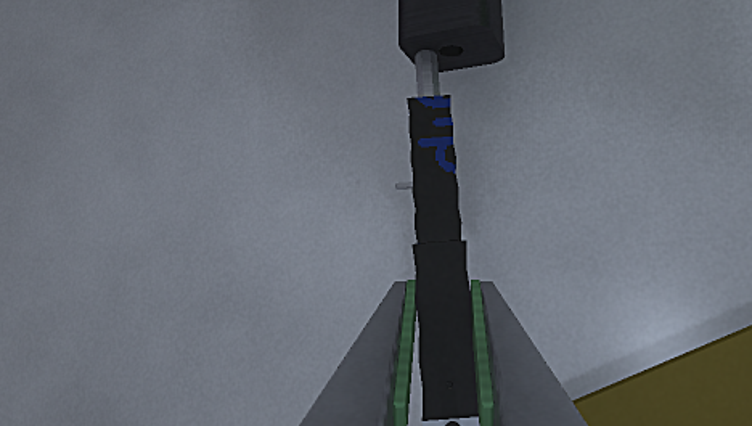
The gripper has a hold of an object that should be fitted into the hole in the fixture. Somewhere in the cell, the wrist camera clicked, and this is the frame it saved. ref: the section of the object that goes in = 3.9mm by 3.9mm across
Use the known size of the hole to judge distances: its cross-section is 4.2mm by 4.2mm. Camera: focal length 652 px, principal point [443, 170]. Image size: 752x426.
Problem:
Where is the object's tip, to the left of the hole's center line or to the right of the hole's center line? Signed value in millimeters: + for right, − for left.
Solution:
-4.5
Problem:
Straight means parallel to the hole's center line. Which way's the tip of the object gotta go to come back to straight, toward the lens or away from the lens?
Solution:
Toward
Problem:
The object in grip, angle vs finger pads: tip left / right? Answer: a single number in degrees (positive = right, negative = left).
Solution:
-4
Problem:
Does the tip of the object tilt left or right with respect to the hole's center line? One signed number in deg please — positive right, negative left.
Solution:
-2
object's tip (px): [425, 54]
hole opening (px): [451, 51]
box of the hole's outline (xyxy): [439, 45, 463, 56]
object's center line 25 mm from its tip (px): [435, 186]
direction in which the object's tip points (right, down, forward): [-0.07, -0.93, 0.35]
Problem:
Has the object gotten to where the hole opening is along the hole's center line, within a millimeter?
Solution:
yes
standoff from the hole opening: 0.3 mm
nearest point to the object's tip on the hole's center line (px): [451, 52]
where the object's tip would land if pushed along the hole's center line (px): [425, 52]
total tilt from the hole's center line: 5 deg
